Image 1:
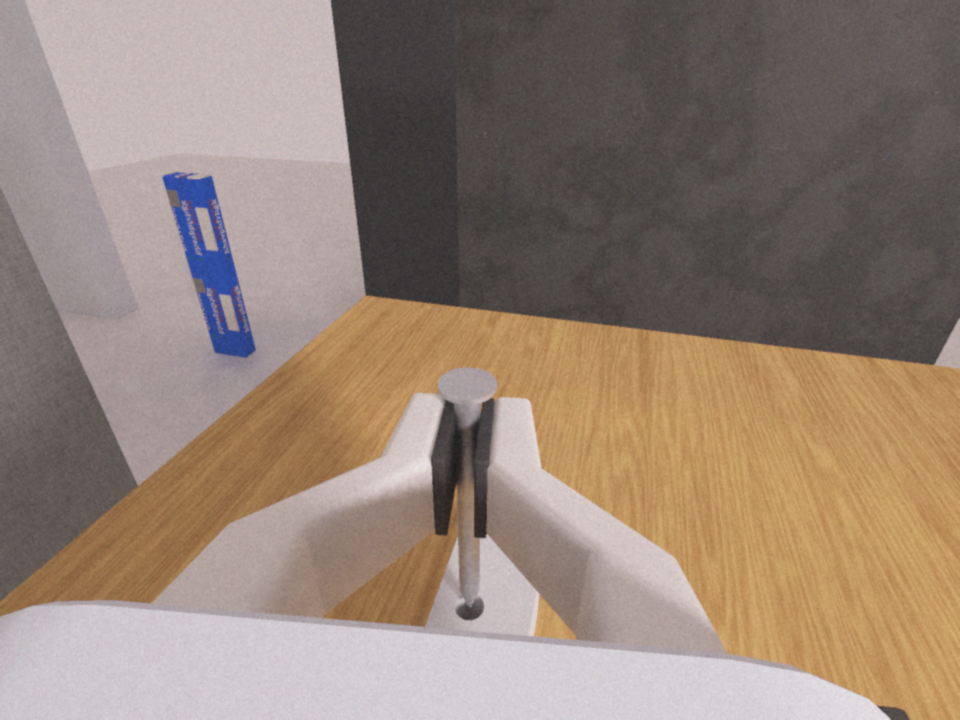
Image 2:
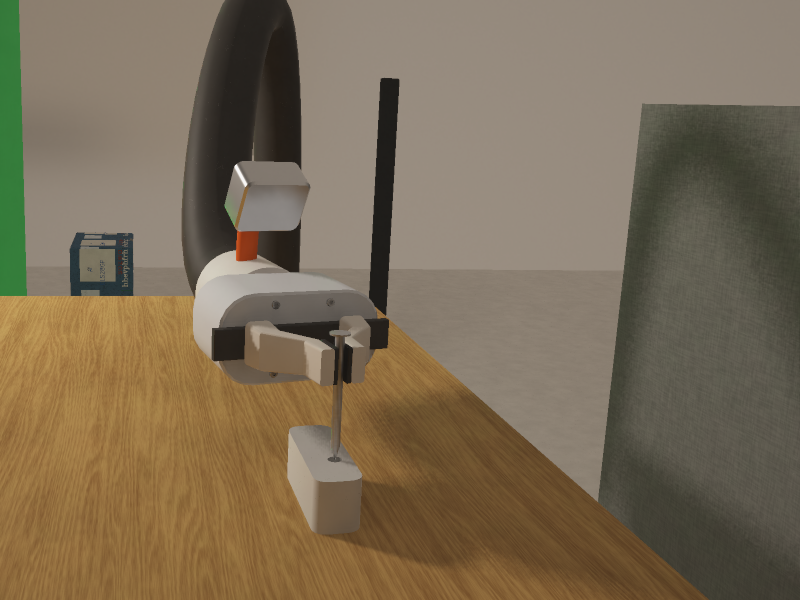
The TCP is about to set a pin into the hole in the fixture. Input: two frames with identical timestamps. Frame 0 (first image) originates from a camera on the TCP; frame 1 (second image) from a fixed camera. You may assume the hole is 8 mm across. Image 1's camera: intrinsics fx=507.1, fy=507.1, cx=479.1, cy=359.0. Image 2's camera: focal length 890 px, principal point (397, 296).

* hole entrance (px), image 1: (469, 606)
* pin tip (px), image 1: (469, 606)
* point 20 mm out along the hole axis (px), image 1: (468, 556)
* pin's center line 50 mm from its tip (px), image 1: (468, 465)
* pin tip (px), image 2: (334, 459)
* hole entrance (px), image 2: (334, 459)
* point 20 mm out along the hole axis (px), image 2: (336, 424)
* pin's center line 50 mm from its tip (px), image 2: (338, 371)
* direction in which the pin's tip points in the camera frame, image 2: [-0.06, 0.98, 0.20]
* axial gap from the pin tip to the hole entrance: 0.2 mm
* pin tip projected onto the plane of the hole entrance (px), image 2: (334, 459)
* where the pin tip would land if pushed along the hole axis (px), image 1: (469, 606)
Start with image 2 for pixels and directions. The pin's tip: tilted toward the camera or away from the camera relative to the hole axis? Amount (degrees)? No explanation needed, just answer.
0 degrees
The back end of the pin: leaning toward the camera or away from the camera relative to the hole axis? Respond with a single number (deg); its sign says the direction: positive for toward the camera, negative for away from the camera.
0
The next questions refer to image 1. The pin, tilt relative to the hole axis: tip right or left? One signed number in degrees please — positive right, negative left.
0
